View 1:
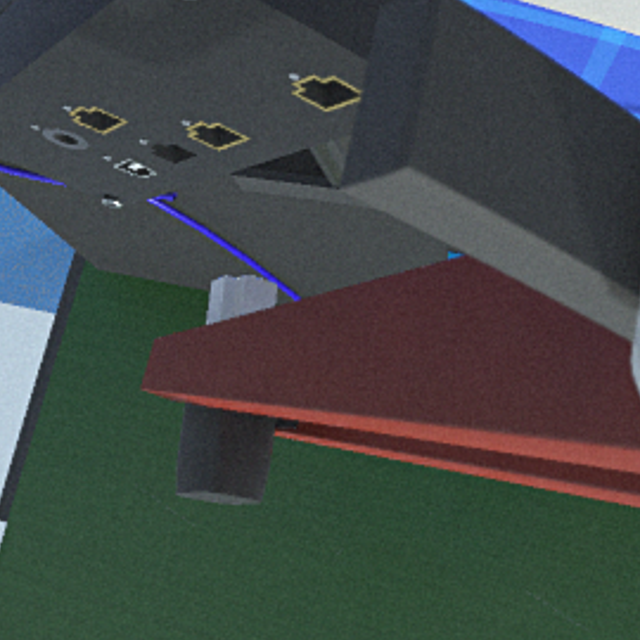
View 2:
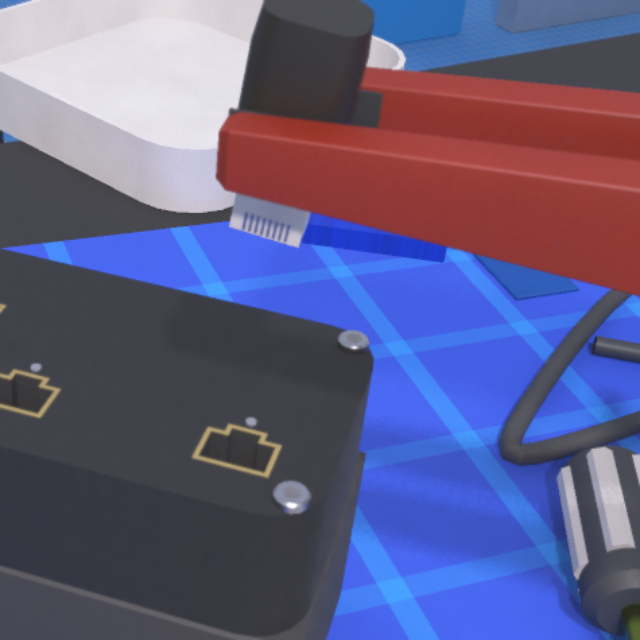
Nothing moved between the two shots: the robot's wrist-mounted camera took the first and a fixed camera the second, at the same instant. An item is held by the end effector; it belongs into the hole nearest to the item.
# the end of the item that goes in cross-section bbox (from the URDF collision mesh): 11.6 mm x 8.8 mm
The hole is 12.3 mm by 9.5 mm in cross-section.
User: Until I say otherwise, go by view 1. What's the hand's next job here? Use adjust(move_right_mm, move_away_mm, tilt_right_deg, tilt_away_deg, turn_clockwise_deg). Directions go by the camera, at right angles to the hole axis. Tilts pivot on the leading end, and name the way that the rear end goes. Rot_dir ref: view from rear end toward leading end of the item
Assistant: adjust(6.6, 3.7, -8, 4, 3)
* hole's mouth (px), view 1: (329, 94)
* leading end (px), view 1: (245, 285)
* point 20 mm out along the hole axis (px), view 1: (307, 187)
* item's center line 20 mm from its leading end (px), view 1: (231, 393)
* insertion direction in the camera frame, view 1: [0.29, -0.95, 0.11]
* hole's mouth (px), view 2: (237, 451)
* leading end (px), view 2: (268, 226)
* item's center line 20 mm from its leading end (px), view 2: (293, 121)
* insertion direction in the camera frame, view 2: [-0.07, 0.80, 0.60]
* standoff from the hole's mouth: 42.3 mm
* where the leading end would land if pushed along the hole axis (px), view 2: (248, 426)
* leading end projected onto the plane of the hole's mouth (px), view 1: (298, 77)
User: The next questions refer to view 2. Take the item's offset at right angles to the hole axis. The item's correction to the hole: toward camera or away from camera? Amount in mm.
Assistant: Toward camera, 7.3 mm.
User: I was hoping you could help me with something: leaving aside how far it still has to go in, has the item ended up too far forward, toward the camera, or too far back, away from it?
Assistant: back
